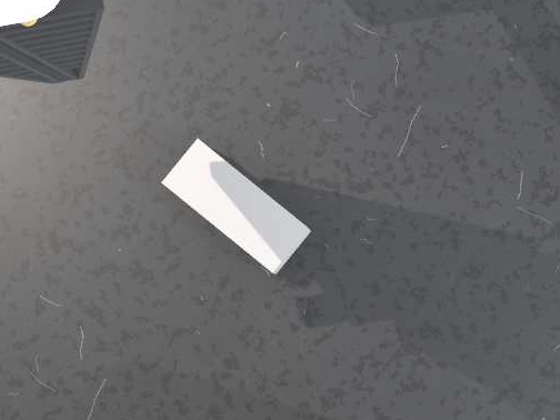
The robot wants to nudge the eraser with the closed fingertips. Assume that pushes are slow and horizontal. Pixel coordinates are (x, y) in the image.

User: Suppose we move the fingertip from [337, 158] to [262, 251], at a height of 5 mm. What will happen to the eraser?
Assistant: It slides, and turns clockwise by about 40° (seen from above).
